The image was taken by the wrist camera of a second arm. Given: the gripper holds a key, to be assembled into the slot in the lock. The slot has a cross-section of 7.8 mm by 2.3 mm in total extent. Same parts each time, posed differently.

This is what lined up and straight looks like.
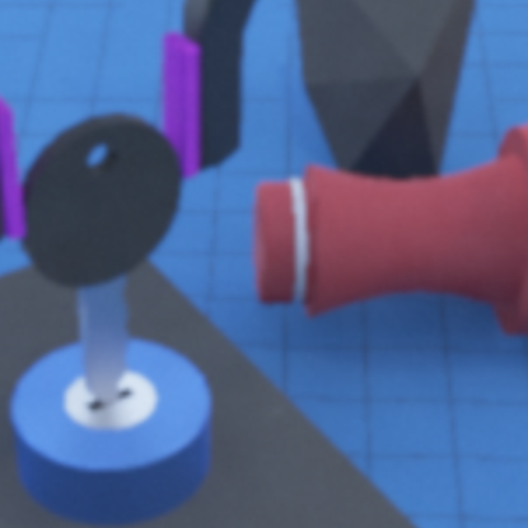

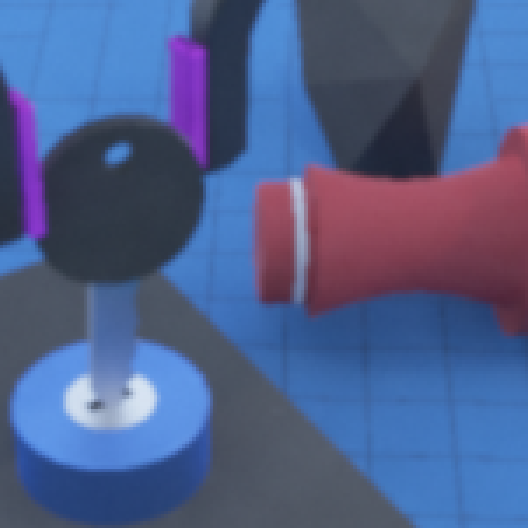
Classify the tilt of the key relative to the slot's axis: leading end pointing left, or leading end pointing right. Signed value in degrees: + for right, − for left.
-2.8
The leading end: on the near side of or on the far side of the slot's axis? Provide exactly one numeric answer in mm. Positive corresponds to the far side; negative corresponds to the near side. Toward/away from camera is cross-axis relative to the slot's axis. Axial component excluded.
-1
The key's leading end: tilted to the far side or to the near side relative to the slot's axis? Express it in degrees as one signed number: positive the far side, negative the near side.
-1.5

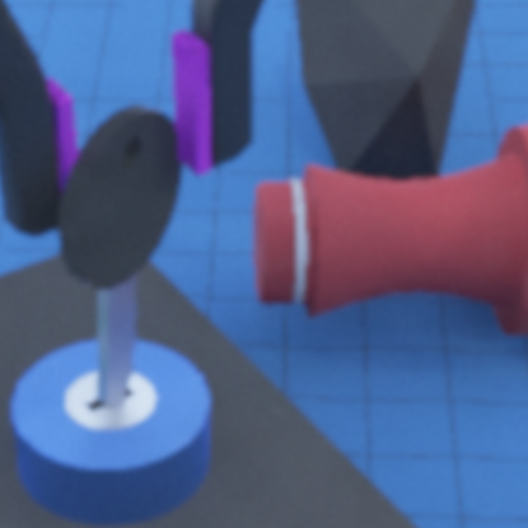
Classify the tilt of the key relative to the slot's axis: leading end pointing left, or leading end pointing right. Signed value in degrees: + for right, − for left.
-3.6
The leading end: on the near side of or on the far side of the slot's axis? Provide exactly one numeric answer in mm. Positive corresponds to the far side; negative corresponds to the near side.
-2
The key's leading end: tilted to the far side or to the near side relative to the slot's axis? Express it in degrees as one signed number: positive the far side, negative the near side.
-4.1

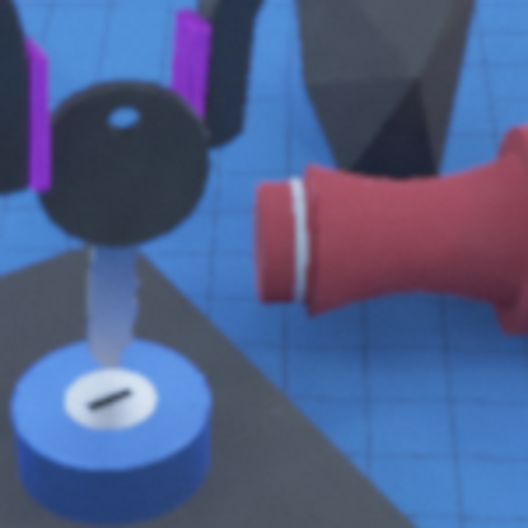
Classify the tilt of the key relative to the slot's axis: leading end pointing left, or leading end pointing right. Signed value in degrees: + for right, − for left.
-4.4
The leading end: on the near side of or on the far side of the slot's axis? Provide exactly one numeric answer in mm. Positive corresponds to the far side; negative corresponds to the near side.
5
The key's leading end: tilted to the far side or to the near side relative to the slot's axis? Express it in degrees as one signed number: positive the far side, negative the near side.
-0.2

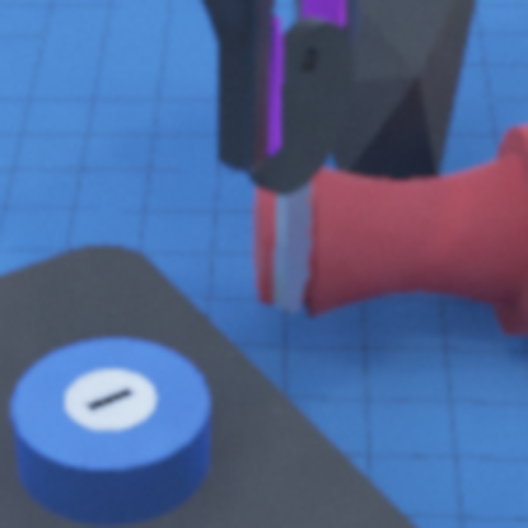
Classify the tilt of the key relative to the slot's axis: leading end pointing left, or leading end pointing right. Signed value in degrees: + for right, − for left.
1.0
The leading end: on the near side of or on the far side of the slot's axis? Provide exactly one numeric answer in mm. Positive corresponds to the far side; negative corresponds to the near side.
21
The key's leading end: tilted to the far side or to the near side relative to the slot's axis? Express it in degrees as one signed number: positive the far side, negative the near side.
-2.7

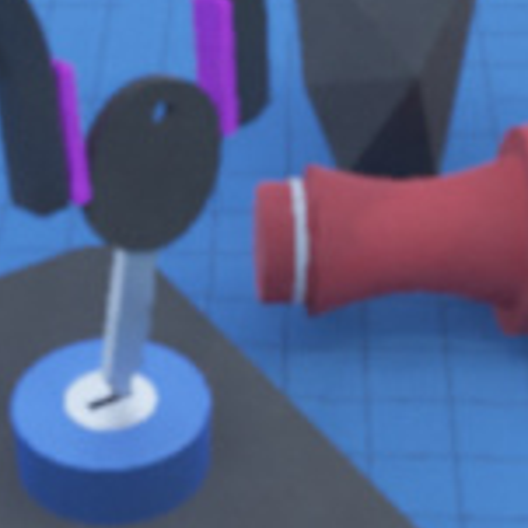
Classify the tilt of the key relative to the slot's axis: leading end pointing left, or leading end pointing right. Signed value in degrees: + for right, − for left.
-9.6
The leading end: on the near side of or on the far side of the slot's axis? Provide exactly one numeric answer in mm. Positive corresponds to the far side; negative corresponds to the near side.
-1
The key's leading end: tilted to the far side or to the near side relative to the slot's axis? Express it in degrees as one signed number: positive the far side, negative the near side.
-17.1
